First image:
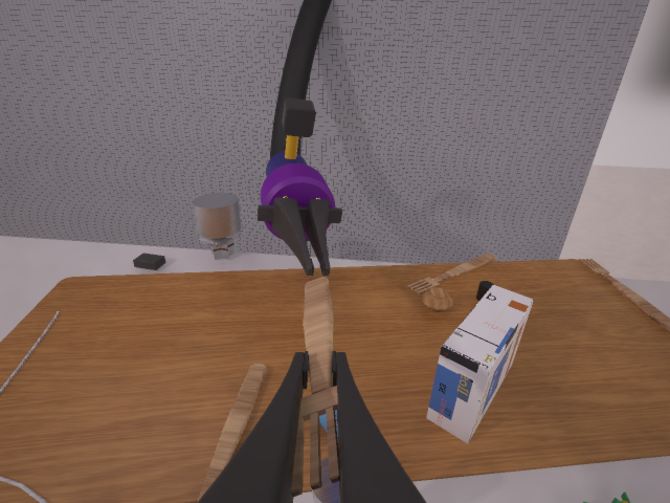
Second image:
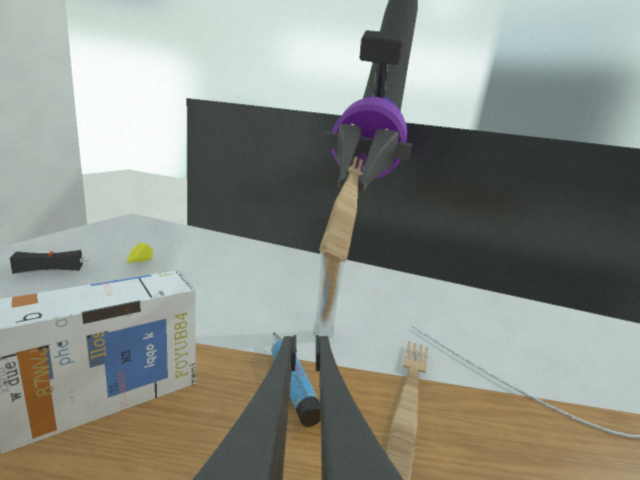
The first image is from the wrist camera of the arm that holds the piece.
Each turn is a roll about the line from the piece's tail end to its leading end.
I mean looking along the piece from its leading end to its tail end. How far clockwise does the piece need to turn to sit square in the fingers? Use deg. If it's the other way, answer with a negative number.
-20
